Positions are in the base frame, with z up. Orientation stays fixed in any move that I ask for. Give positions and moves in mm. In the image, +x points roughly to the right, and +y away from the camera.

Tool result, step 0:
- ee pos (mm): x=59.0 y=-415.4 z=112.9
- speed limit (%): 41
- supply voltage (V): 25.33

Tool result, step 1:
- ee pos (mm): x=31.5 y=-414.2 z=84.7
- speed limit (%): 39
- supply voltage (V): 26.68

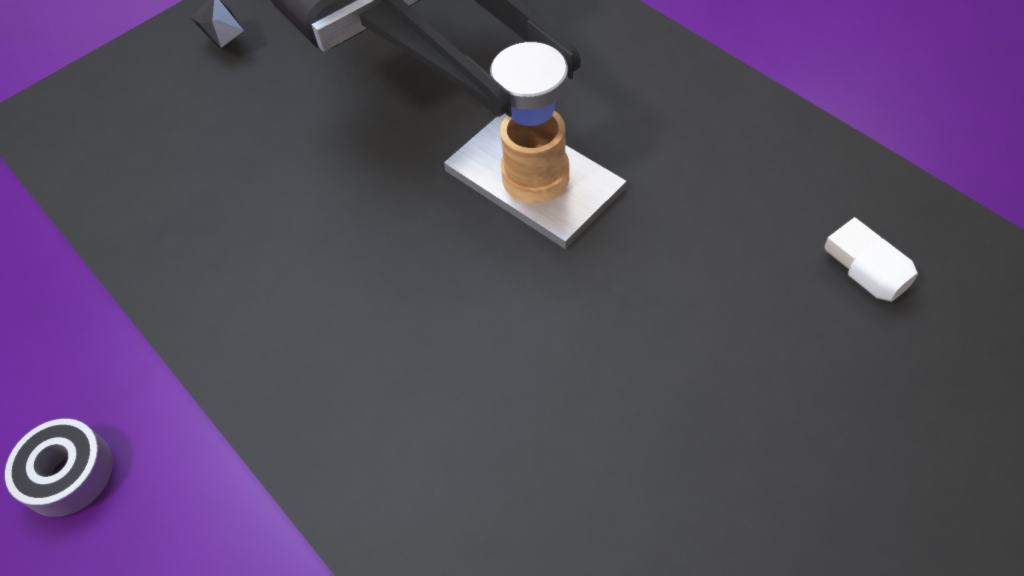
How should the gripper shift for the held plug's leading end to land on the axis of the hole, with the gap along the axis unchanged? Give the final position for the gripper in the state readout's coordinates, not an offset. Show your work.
Now at x=31.5 y=-414.2 z=84.7
Move by x=0.0 y=0.1 z=0.0
x: 31.5 + 0.0 = 31.5
y: -414.2 + 0.1 = -414.1
z: 84.7 + 0.0 = 84.7
=> x=31.5 y=-414.1 z=84.7

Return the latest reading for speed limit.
39%

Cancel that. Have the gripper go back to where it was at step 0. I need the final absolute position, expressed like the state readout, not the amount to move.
x=59.0 y=-415.4 z=112.9

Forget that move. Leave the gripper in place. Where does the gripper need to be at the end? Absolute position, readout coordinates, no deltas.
x=31.5 y=-414.2 z=84.7
